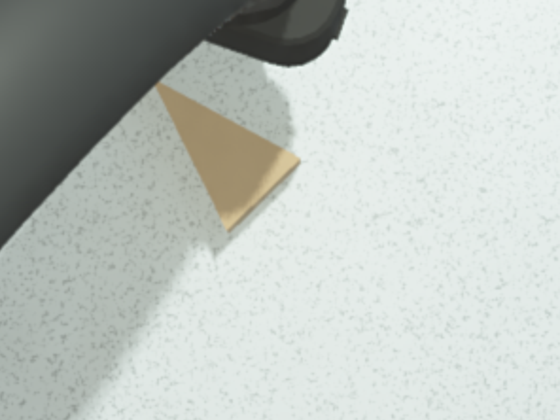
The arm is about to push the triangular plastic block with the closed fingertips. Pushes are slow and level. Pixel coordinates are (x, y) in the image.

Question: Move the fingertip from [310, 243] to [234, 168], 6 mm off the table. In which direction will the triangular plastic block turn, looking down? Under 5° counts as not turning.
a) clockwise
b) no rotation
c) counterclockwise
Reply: b
